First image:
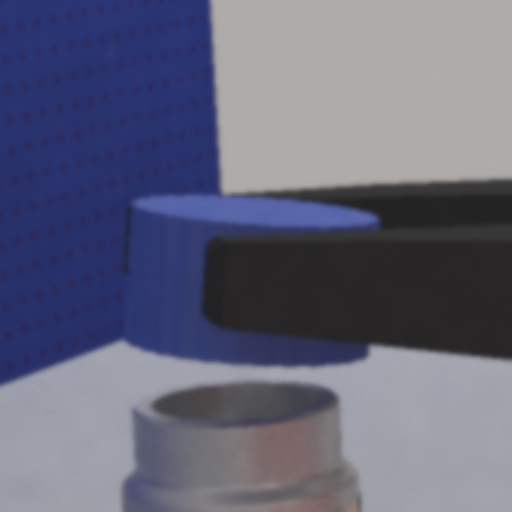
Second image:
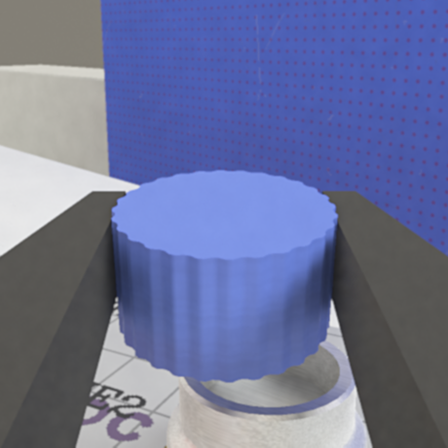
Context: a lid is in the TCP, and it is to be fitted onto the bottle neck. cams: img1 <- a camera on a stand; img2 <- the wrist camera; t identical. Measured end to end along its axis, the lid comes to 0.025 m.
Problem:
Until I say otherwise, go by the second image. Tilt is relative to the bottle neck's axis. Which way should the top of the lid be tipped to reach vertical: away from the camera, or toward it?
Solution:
away

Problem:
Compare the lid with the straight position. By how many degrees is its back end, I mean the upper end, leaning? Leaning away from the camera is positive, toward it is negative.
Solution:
-7.2°

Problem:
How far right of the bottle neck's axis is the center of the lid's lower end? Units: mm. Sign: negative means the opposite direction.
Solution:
-9

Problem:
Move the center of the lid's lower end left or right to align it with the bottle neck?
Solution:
Right
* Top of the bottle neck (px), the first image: (235, 400)
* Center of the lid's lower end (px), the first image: (246, 346)
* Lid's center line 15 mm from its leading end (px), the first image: (252, 266)
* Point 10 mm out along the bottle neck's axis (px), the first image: (232, 348)
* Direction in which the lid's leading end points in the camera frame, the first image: [-0.07, 0.99, 0.14]
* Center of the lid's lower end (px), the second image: (224, 314)
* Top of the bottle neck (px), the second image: (266, 365)
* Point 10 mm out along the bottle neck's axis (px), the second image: (267, 323)
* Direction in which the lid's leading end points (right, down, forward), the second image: [0.00, 0.93, 0.36]
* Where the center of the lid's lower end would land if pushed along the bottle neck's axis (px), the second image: (224, 364)
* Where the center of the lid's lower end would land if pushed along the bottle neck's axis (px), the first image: (250, 410)

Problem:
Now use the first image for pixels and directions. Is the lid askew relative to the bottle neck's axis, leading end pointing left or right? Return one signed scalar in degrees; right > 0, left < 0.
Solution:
-6.8

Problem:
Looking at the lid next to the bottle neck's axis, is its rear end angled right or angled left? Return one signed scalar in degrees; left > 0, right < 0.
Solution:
-6.8
